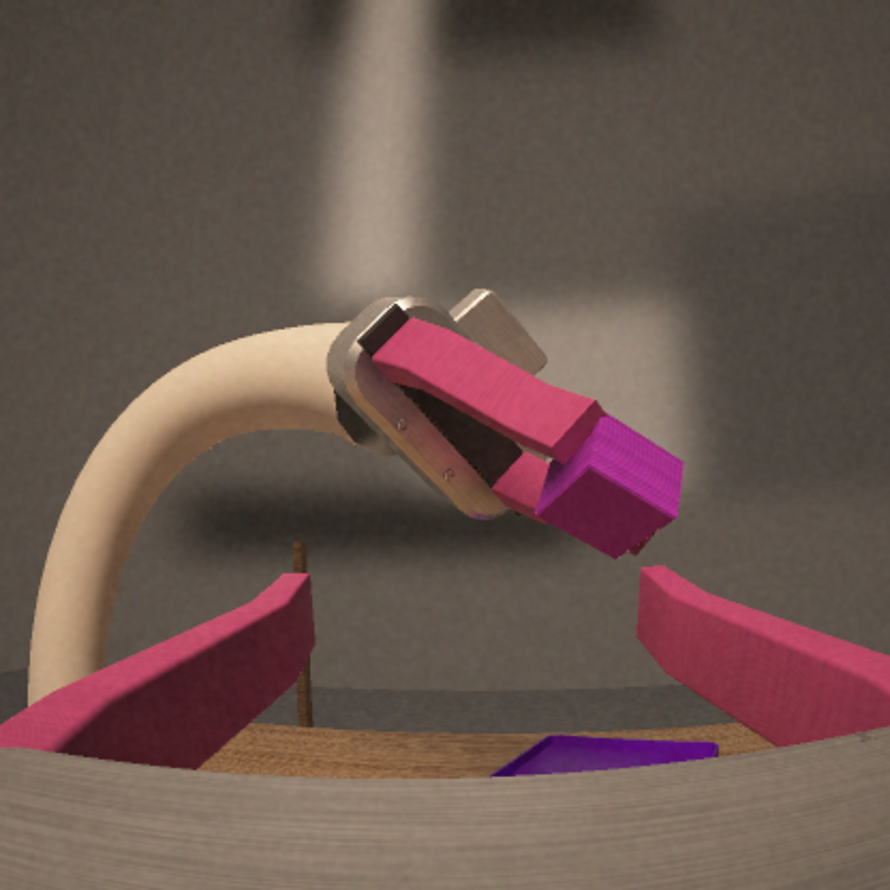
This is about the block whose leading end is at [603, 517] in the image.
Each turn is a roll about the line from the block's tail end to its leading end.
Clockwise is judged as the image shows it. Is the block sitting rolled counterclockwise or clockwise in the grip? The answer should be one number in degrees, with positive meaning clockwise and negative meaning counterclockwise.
-27
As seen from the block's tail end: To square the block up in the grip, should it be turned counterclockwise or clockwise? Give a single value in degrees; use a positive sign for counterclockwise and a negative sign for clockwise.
27
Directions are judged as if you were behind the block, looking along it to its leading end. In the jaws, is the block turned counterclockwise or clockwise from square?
clockwise
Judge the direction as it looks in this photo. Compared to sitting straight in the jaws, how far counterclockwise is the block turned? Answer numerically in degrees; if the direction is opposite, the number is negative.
27
